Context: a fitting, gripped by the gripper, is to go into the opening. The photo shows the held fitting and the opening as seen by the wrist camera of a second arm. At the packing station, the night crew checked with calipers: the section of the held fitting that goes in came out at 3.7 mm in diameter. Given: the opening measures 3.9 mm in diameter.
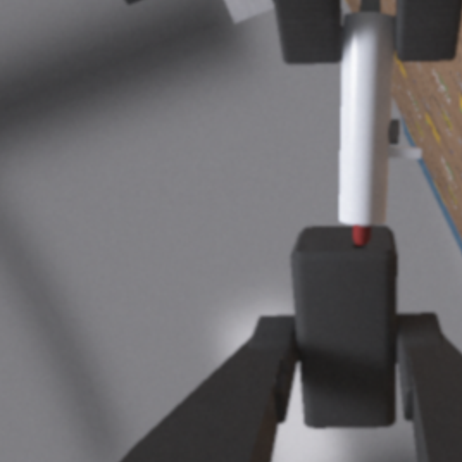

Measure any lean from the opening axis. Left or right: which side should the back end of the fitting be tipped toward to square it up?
Left

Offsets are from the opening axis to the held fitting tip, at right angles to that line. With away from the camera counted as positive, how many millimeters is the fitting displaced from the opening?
-9.8 mm

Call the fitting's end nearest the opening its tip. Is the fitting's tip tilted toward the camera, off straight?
Yes.
